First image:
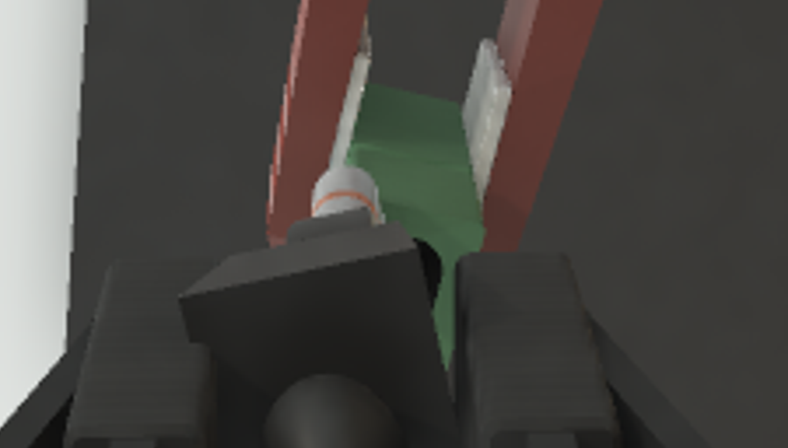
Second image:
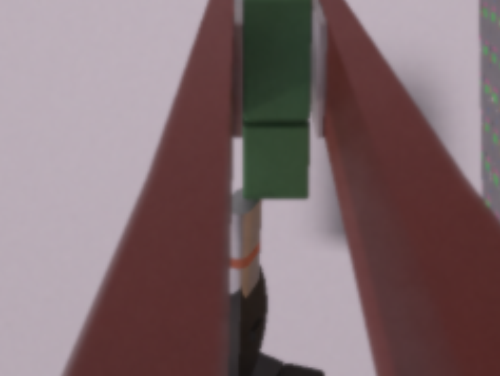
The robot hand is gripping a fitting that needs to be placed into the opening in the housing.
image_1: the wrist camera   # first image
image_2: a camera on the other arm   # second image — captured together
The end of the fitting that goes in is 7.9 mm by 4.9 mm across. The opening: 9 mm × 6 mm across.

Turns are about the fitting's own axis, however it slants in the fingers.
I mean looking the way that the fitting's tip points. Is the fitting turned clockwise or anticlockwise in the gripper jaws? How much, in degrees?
anticlockwise, 11.8°

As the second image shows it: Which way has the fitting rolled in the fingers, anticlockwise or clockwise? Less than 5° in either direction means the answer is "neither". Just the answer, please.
clockwise

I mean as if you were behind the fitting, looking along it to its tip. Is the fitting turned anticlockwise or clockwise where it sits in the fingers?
anticlockwise
